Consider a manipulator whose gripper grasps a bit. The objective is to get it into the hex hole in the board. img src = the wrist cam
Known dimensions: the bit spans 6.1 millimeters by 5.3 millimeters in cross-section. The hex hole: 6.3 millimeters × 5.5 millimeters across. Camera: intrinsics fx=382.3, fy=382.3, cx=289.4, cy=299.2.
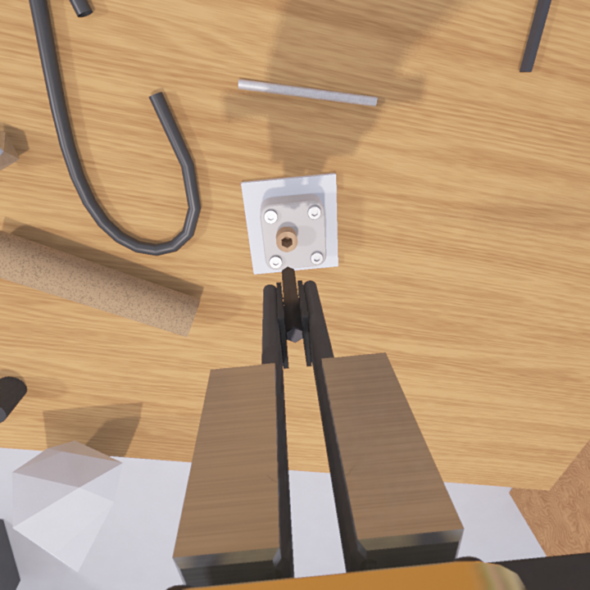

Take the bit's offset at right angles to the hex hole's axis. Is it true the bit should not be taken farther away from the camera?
No
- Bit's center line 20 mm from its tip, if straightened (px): (290, 296)
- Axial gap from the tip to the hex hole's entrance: 39.5 mm
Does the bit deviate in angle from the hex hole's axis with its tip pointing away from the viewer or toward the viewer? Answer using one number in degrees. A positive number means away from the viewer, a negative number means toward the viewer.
0
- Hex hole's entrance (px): (286, 242)
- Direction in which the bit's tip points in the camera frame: [-0.05, -0.48, 0.87]
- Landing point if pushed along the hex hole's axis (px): (284, 239)
